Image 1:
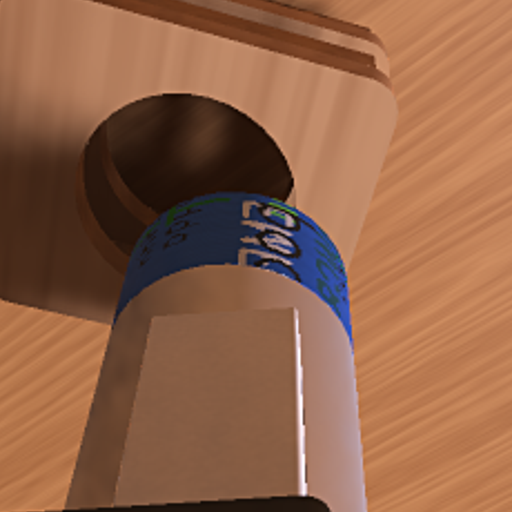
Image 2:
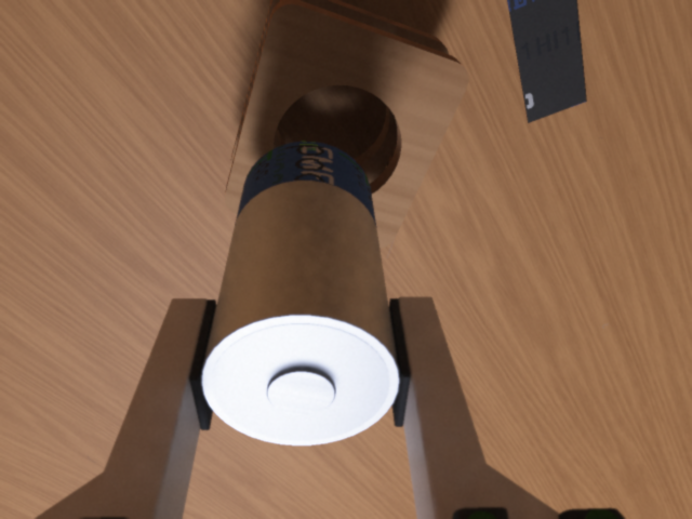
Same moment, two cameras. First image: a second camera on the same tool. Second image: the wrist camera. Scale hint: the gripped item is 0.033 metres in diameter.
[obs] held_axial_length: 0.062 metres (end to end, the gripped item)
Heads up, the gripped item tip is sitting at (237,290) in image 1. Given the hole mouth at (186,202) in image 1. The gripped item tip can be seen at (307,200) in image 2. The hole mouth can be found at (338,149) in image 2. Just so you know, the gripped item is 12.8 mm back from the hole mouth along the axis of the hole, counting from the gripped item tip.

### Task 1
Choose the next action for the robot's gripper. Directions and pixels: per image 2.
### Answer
Swing the gripped item's rear end 3.3 degrees right, pivoting on its tip. Shift the gripped item 9.7 mm right and 7.0 mm closer to the camera. Then push it straight in.
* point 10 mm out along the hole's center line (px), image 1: (178,231)
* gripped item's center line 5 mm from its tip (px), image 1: (236,309)
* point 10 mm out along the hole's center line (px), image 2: (341,165)
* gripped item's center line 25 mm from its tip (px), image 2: (305,258)
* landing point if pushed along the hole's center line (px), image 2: (305,177)
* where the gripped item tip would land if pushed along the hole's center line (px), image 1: (243,251)
